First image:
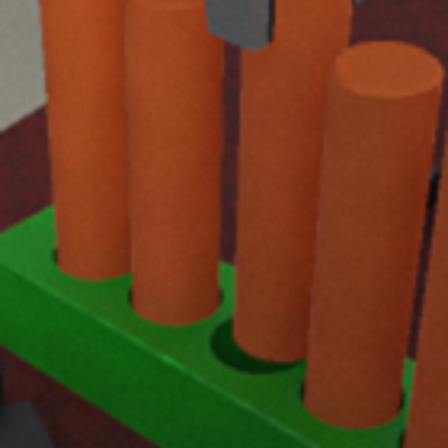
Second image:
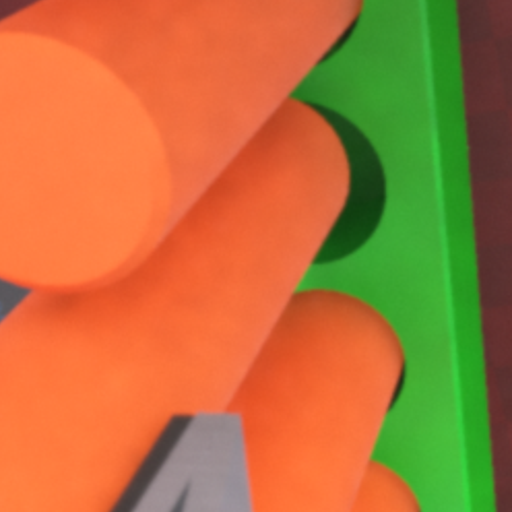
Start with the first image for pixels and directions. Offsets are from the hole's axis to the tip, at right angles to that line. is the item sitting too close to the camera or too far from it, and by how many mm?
too far from the camera, 0.7 mm
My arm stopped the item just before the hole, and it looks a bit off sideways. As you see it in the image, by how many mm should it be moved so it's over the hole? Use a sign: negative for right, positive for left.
+4.4 mm
